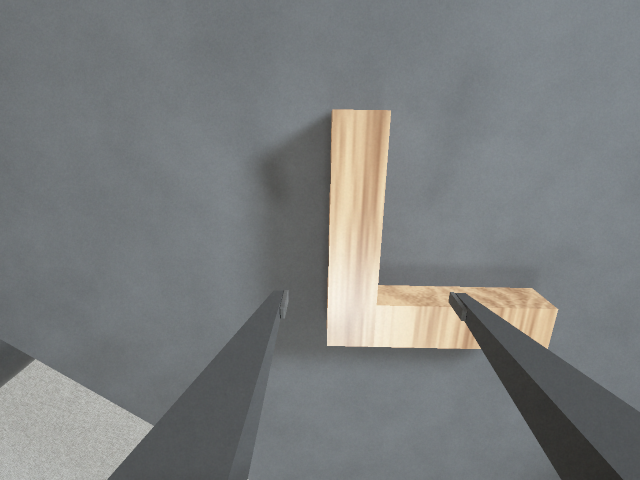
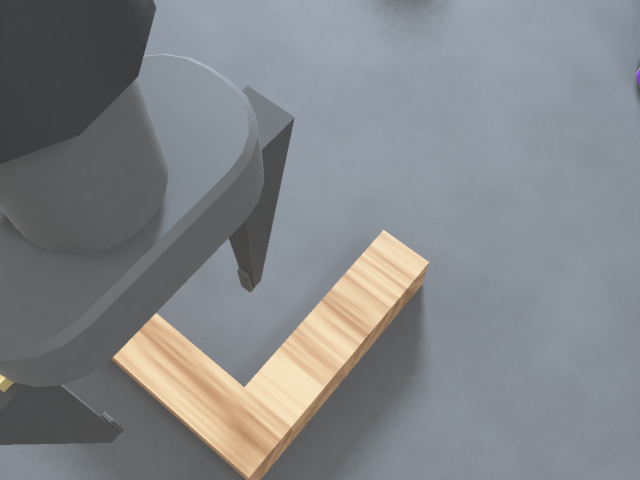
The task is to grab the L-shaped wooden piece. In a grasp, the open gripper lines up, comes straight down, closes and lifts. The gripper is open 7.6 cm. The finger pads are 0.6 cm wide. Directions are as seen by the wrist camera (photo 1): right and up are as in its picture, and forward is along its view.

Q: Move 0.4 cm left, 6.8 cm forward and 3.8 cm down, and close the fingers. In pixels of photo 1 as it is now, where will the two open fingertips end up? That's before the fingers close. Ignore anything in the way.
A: (291, 334) and (404, 336)

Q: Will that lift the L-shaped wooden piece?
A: No.
